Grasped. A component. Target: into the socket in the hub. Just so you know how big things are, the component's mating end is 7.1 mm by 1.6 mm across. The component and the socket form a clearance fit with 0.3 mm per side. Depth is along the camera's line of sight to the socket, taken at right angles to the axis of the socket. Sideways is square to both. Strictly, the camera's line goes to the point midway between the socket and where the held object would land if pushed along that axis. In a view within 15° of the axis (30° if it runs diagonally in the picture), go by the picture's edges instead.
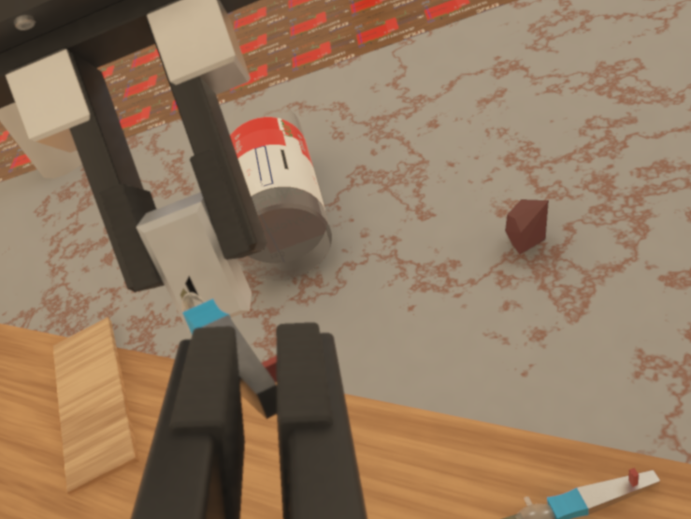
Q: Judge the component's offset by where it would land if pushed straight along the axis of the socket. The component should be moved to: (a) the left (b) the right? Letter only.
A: b
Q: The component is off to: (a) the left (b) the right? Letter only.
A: a
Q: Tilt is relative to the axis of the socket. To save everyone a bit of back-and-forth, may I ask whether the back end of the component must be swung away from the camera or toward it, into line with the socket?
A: Away
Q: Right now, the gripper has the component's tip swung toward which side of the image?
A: Left
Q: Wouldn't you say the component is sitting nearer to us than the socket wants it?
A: Yes
